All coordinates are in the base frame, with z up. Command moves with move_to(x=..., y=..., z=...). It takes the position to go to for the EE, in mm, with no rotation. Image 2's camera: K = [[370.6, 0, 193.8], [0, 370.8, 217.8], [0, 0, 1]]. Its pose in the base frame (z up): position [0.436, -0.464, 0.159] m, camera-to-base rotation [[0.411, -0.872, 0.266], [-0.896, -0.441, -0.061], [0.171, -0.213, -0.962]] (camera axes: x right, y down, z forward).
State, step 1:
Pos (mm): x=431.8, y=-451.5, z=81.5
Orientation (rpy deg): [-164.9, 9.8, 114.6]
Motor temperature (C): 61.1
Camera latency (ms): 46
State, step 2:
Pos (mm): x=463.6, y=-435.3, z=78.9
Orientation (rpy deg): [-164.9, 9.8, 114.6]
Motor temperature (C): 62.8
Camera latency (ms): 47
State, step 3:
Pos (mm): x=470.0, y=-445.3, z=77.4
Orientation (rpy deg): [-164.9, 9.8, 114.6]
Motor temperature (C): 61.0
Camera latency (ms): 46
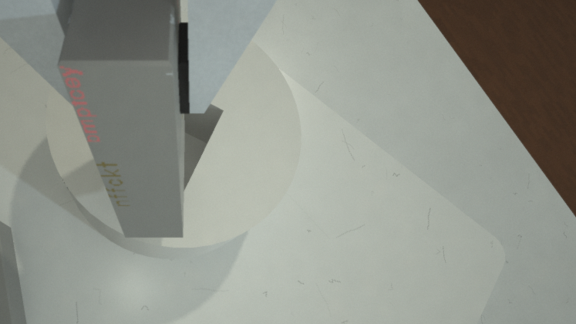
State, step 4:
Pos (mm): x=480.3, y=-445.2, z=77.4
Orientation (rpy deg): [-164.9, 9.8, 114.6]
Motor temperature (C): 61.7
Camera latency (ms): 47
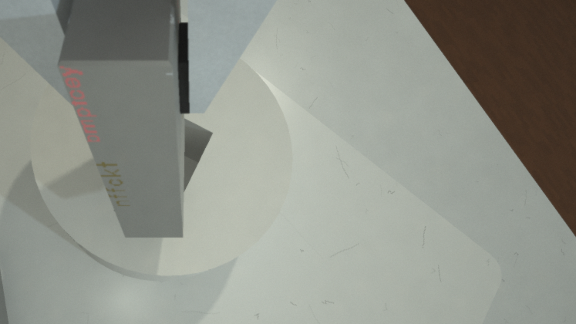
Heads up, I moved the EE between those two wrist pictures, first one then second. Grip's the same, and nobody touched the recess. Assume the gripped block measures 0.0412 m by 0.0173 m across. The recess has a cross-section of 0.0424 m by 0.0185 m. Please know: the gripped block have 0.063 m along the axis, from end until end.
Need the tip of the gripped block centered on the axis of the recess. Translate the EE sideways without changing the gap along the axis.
move_to(x=487.7, y=-445.4, z=77.4)
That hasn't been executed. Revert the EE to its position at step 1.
move_to(x=431.8, y=-451.5, z=81.5)
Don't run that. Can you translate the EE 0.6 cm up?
move_to(x=480.3, y=-445.2, z=83.4)
